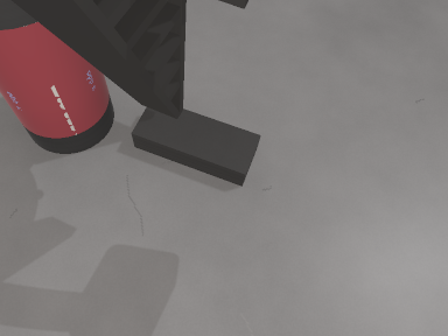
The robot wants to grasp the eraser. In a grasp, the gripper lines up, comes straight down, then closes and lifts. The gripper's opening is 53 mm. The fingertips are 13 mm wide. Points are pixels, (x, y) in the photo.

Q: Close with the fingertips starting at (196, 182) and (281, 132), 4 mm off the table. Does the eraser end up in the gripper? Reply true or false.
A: true
